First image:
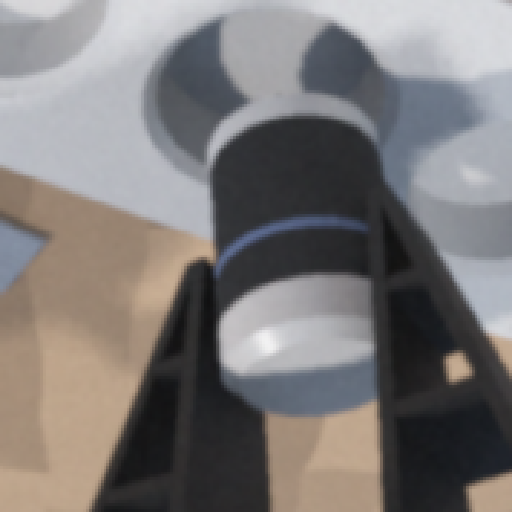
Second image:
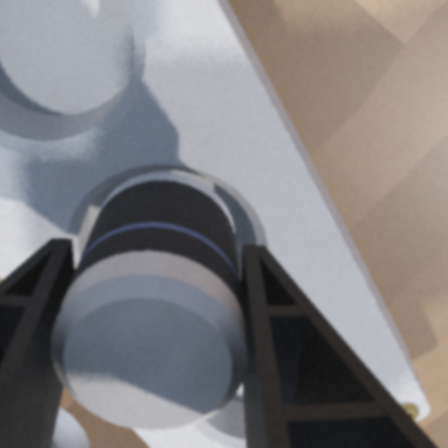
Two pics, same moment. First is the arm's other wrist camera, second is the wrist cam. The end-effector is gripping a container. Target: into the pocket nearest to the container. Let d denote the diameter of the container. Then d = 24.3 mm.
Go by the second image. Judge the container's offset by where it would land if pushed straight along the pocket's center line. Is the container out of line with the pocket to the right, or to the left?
left
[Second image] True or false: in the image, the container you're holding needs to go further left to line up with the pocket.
False
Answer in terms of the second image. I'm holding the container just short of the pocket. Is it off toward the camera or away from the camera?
It's off toward the camera.
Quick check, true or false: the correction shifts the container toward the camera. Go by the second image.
False
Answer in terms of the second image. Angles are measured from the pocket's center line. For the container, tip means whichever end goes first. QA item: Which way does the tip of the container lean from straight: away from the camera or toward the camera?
The tip leans 6° away from the camera.
